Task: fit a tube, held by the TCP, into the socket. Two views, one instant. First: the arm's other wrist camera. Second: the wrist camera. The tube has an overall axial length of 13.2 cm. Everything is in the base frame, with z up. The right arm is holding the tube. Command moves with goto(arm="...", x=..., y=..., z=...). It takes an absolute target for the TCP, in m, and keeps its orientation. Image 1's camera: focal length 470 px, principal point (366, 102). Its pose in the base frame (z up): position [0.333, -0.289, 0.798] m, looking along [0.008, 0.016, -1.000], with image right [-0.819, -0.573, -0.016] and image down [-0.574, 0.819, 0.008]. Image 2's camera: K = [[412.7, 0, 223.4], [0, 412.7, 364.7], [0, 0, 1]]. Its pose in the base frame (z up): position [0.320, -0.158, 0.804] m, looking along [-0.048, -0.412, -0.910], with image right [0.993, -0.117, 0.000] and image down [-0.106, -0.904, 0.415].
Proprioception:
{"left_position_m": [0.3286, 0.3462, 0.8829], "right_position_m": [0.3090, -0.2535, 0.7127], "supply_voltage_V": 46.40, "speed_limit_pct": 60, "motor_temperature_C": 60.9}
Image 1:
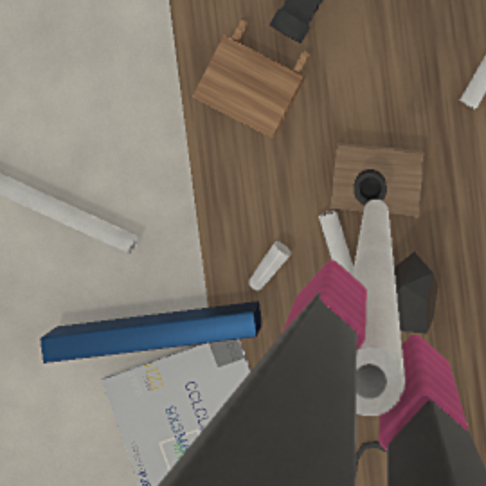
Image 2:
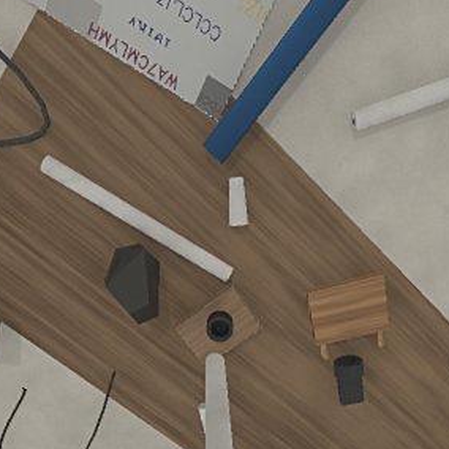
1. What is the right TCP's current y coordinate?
-0.2535
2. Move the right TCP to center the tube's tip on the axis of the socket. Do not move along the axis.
goto(arm="right", x=0.3116, y=-0.2520, z=0.7127)
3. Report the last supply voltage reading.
46.40 V
